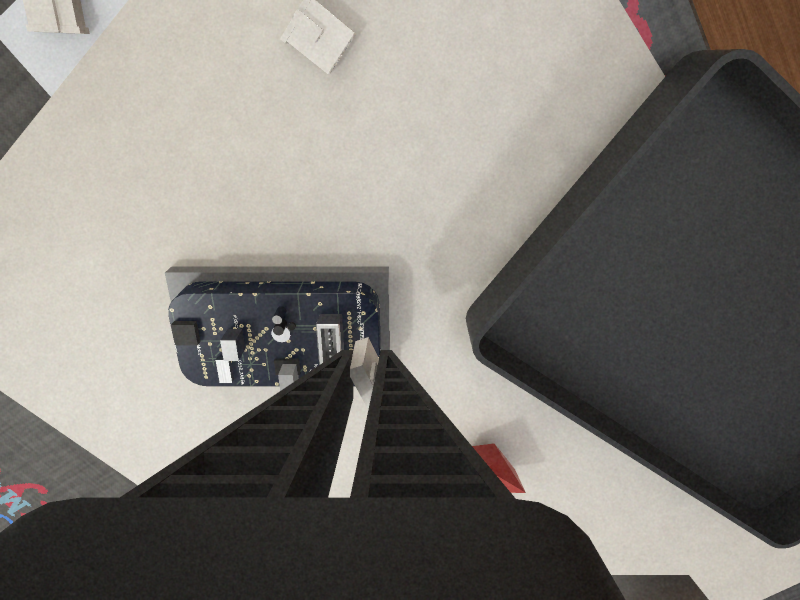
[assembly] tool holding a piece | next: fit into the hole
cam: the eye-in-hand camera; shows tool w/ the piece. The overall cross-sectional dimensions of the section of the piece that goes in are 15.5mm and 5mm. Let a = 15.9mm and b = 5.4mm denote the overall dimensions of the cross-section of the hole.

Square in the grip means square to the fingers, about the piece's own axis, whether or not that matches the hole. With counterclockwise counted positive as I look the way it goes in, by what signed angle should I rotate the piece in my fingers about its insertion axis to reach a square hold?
-22°

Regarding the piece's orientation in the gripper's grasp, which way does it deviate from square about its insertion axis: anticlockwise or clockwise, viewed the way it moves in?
Anticlockwise

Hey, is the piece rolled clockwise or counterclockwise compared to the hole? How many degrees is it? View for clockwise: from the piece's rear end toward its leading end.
counterclockwise, 22 degrees

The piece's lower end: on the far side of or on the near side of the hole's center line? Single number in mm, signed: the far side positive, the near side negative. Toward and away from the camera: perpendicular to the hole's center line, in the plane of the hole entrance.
-4

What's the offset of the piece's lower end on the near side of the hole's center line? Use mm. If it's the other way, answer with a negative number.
4

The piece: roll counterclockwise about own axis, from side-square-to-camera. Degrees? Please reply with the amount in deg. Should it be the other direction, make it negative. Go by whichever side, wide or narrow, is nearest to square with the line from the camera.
32

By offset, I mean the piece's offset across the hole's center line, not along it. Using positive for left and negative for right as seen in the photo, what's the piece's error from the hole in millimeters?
-15 mm

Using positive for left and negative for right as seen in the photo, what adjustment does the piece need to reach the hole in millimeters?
+15 mm

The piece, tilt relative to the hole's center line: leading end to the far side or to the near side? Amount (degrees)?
near side, 3 degrees

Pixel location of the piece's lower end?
(370, 355)

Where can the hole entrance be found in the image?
(329, 347)

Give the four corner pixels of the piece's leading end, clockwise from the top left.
(355, 340), (368, 336), (385, 370), (372, 374)

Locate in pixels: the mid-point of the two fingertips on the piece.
(367, 373)

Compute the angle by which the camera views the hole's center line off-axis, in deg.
32 degrees

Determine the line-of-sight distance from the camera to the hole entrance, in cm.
19.3 cm

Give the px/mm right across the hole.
2.7

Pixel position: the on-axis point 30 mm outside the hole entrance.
(316, 395)

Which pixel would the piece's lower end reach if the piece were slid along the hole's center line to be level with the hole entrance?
(371, 346)

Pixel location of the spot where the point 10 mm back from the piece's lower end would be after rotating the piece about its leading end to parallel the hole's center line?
(368, 371)
